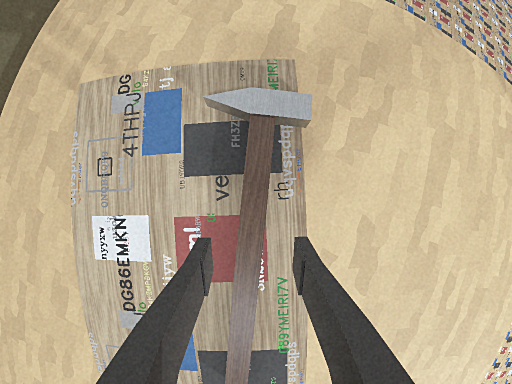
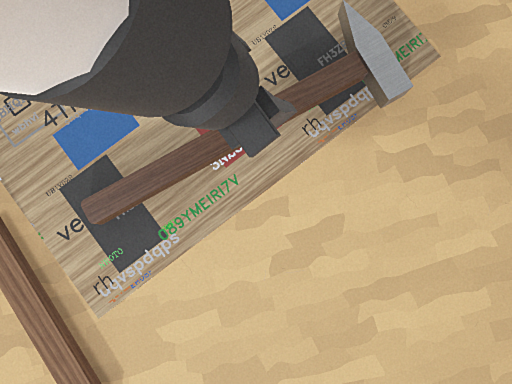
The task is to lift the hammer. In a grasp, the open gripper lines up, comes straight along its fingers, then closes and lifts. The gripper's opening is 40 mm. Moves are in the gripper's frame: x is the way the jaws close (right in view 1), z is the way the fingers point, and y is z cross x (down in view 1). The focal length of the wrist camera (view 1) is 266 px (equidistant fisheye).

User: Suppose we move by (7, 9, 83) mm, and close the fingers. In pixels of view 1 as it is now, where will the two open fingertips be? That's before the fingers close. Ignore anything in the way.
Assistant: (236, 209) and (286, 209)

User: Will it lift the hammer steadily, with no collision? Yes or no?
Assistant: Yes
